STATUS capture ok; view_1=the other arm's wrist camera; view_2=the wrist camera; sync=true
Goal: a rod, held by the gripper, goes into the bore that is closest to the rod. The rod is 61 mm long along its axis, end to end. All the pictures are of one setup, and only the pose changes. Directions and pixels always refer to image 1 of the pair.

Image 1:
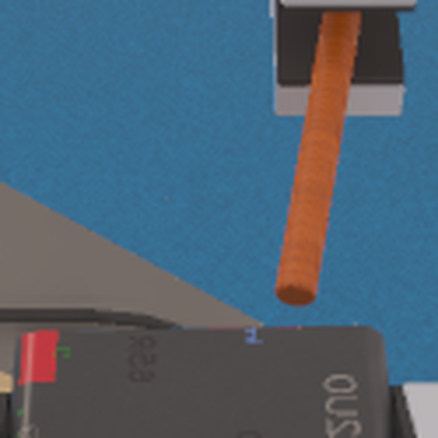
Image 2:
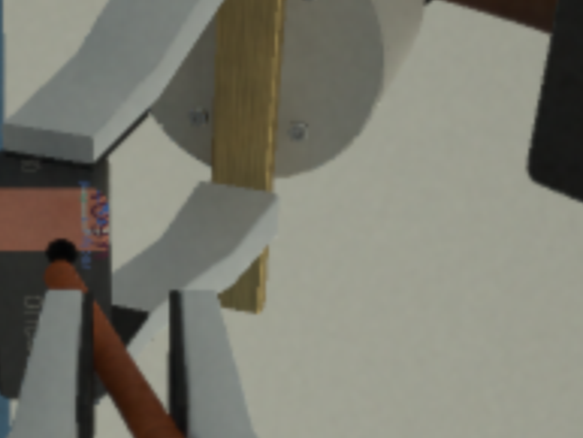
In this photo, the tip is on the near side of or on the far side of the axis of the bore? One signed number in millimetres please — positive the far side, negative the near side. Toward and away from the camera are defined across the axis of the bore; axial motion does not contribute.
0.0
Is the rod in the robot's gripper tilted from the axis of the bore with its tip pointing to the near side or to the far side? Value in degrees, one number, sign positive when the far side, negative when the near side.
13
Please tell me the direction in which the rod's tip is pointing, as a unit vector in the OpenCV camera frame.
[-0.17, 0.93, -0.34]

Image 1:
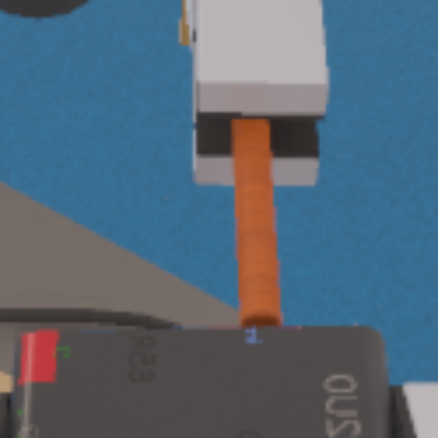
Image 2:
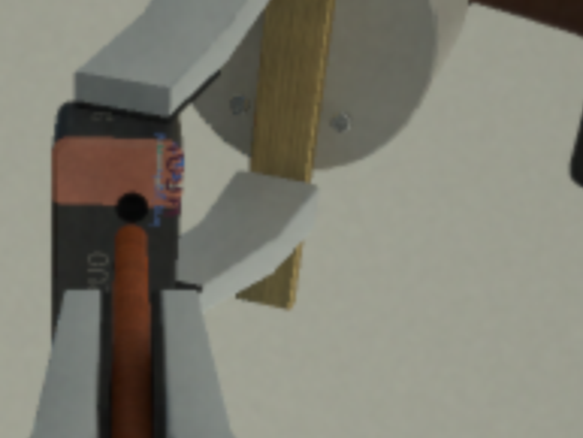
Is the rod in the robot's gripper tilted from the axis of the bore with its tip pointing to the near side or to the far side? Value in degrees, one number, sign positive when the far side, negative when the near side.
0
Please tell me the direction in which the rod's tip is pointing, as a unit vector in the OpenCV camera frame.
[0.02, 0.83, -0.56]

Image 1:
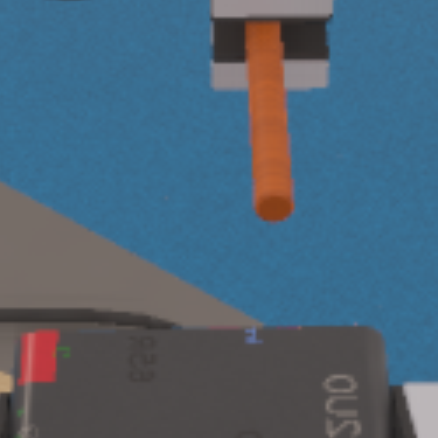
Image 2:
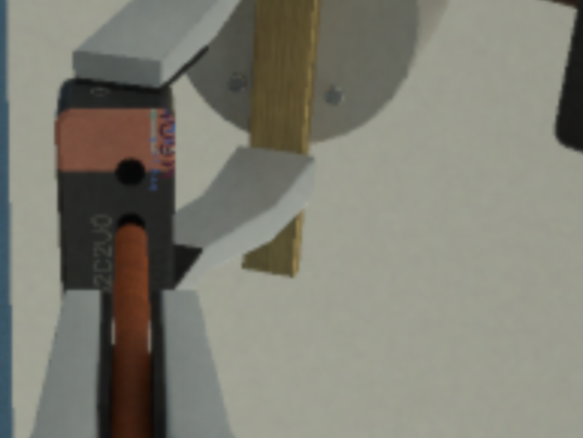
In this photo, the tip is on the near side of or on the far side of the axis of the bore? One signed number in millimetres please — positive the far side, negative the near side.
0.0
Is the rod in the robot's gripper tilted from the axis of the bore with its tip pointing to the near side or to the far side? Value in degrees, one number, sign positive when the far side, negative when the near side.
0
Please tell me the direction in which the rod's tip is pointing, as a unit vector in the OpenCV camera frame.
[0.02, 0.83, -0.56]

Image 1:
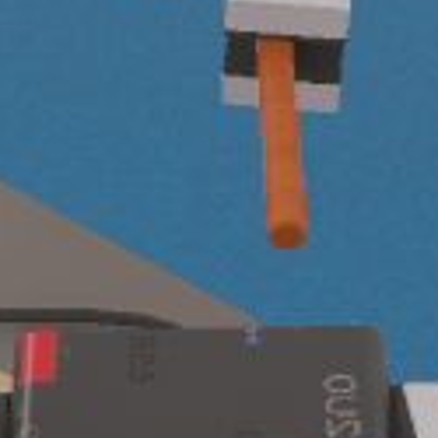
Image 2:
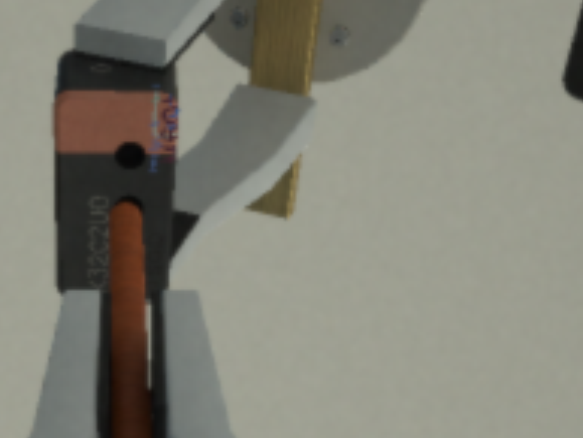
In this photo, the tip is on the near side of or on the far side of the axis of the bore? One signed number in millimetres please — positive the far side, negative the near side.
0.9
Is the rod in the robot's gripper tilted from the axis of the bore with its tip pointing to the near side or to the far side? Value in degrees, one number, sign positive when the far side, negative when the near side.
1
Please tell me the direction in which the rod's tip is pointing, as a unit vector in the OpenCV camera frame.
[0.02, 0.84, -0.54]
